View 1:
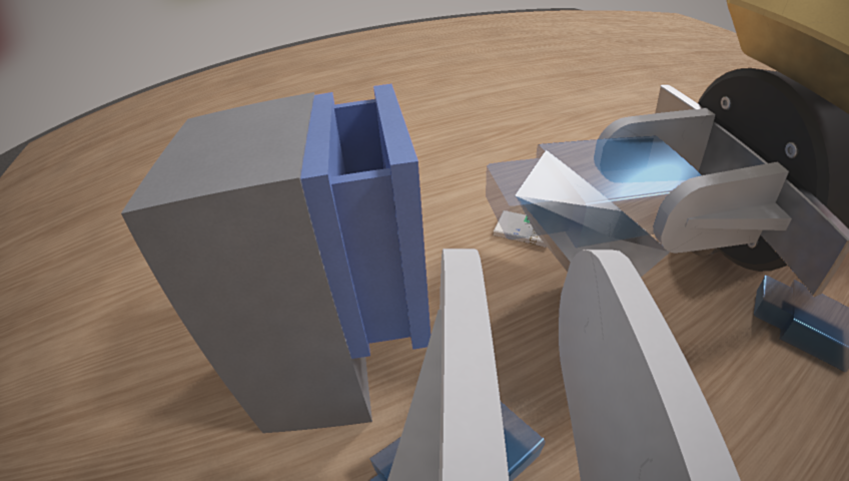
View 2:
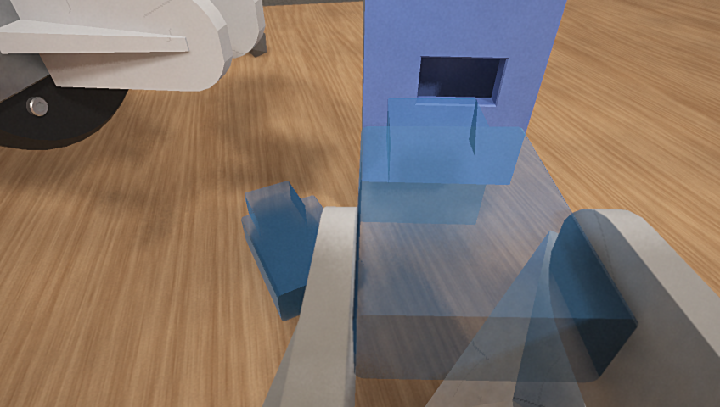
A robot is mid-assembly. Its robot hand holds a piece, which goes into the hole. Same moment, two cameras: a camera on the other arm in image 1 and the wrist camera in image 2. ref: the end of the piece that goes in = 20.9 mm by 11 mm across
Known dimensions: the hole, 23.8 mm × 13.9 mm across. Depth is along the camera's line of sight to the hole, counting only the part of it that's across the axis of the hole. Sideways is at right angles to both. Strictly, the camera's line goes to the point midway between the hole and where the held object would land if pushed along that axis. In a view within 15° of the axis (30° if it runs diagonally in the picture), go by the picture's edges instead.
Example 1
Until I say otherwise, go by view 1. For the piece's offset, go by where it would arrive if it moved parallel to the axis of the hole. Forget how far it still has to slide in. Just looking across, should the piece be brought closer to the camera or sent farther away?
farther away
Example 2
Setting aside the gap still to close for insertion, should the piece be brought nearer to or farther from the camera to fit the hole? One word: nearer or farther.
farther
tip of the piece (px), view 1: (496, 200)
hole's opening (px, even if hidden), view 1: (408, 189)
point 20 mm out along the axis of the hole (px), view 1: (476, 179)
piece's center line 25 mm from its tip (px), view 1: (578, 189)
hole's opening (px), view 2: (459, 82)
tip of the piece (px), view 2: (429, 117)
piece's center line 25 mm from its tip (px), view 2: (442, 176)
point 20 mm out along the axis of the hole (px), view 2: (473, 113)
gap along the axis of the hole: 22.4 mm
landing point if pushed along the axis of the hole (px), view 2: (420, 82)
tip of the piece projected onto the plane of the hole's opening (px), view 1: (414, 212)
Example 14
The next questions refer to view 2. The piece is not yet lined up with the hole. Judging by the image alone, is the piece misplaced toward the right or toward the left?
Toward the left
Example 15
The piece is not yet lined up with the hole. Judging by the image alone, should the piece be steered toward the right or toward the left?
Toward the right
